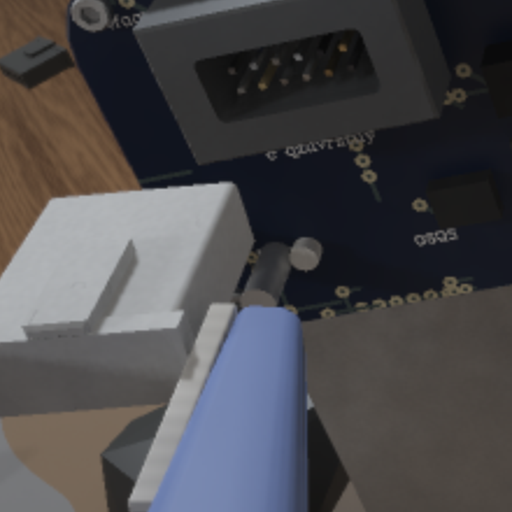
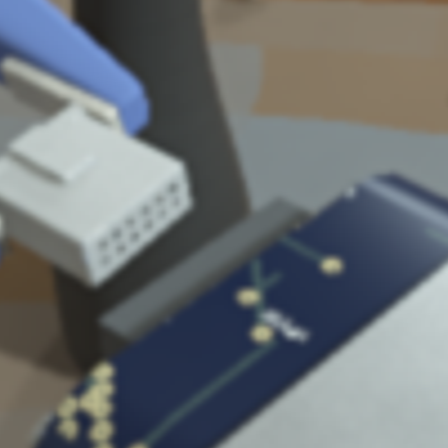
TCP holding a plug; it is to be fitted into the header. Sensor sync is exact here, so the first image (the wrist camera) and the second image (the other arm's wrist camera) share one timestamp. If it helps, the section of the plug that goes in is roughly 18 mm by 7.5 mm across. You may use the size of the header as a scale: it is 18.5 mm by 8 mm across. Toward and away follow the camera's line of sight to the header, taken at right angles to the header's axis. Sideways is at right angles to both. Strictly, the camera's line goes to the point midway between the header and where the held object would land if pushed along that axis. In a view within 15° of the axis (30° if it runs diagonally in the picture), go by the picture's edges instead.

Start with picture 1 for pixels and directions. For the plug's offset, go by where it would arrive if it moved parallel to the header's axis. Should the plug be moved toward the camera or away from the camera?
toward the camera

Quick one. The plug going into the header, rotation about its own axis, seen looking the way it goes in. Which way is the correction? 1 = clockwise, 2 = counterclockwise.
2

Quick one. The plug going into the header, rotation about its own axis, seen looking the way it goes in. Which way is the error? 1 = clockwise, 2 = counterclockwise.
1

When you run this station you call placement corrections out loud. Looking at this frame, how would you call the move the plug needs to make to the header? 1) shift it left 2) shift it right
2

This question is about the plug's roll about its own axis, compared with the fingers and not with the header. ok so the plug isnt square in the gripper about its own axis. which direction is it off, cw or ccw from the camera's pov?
ccw
